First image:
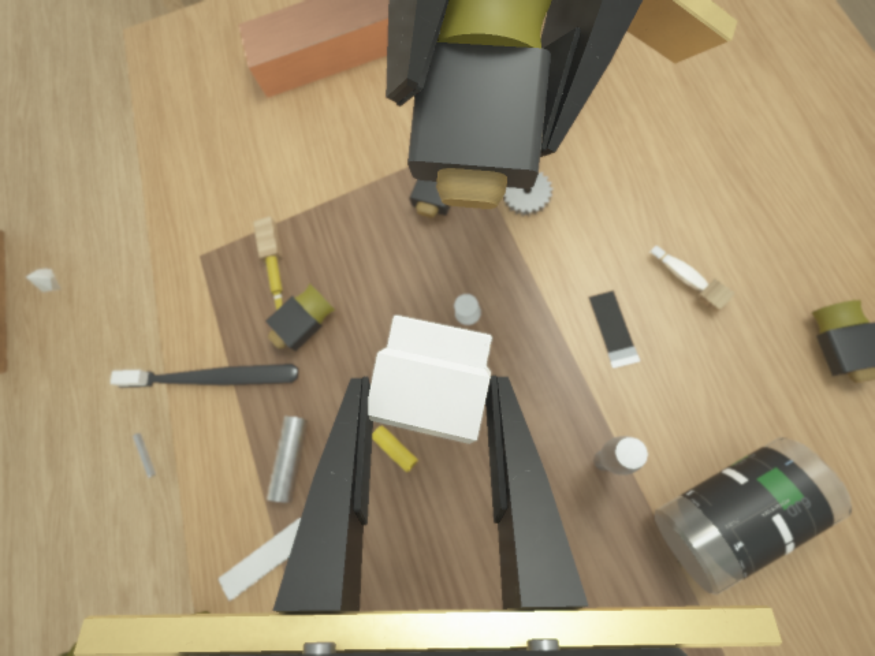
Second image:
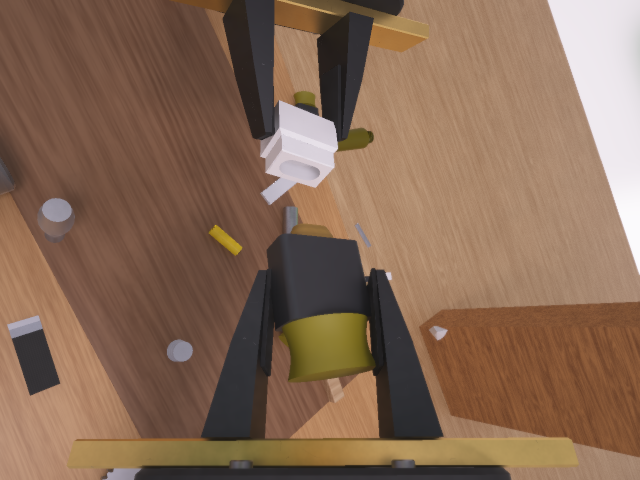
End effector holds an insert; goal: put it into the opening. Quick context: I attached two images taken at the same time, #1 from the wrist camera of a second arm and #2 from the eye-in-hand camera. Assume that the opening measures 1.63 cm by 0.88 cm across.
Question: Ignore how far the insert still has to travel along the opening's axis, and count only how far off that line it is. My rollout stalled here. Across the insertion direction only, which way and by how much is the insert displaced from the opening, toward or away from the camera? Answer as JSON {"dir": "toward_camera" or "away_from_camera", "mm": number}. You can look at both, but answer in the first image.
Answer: {"dir": "toward_camera", "mm": 4}

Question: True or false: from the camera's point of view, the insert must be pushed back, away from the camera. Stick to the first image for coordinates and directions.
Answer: True

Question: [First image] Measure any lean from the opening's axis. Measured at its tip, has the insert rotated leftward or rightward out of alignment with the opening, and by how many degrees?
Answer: Rightward, 6°
